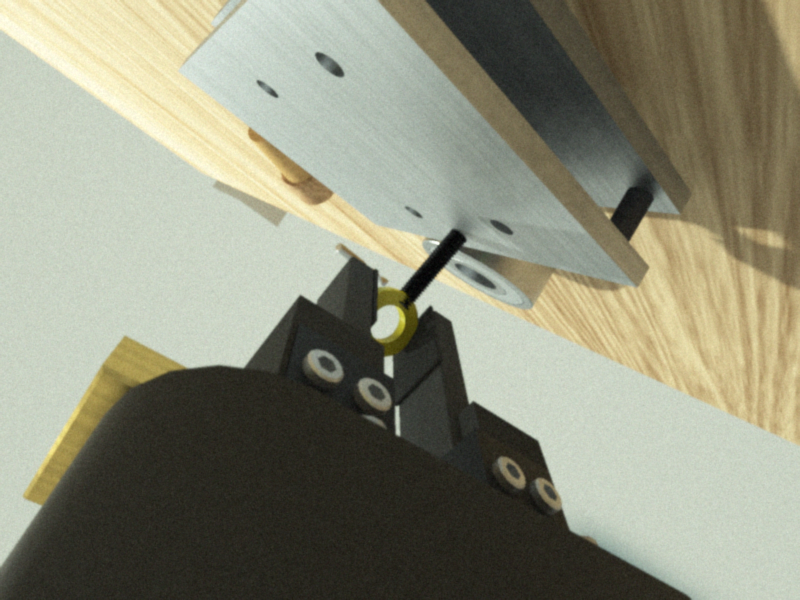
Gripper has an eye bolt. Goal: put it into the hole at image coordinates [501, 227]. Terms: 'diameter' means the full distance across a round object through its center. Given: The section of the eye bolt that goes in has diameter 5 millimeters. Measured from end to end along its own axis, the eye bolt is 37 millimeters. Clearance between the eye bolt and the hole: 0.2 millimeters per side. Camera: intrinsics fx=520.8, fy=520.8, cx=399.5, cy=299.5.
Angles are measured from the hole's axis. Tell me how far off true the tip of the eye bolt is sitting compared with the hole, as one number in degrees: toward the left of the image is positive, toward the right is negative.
-8°
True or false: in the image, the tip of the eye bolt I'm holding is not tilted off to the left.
True
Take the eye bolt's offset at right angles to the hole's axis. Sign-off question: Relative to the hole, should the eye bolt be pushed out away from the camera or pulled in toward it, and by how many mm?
In toward the camera, 21 mm
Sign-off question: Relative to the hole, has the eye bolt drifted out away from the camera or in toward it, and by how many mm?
Out away from the camera, 21 mm
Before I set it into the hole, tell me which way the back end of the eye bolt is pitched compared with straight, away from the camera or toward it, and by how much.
Toward the camera by 5°
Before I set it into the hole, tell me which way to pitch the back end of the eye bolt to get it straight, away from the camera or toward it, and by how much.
Away from the camera by 5°
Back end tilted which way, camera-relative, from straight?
Toward the camera.
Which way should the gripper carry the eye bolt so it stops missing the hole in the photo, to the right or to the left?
It should carry it to the right.
